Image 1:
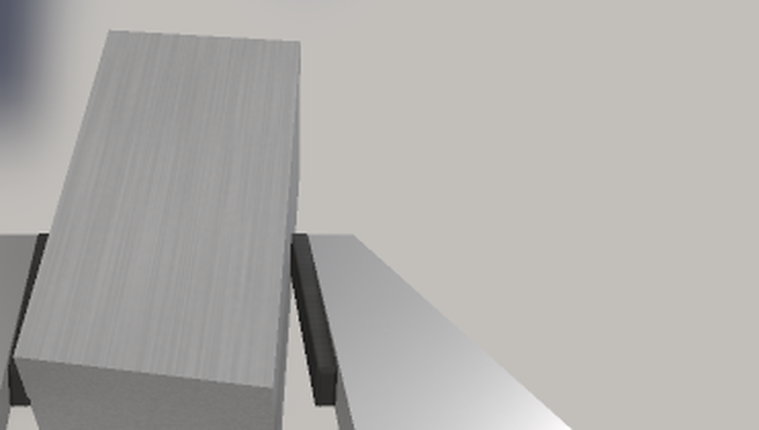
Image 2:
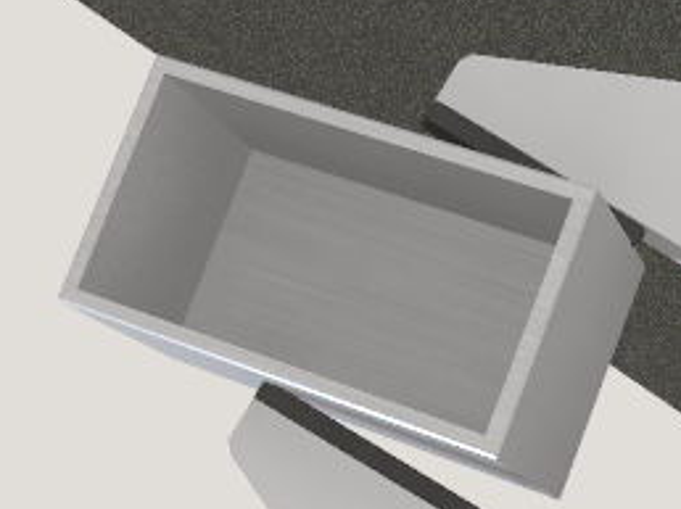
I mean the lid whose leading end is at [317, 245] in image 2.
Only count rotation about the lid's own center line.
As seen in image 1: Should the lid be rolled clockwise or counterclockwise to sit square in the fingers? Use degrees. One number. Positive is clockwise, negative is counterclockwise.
-9
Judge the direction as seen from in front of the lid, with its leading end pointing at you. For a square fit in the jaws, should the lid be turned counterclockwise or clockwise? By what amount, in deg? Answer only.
clockwise, 9°
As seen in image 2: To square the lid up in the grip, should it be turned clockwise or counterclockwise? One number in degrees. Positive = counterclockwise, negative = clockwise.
-9
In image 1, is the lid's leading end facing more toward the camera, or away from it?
away
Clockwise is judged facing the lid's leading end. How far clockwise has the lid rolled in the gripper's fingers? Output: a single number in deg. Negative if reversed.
-9
